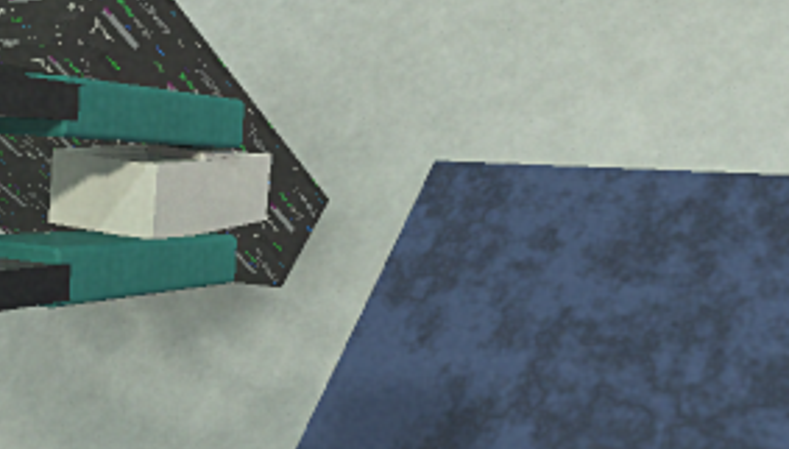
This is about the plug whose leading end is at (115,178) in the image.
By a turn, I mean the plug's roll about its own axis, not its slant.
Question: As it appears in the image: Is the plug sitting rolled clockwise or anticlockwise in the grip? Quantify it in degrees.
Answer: anticlockwise, 4.6°
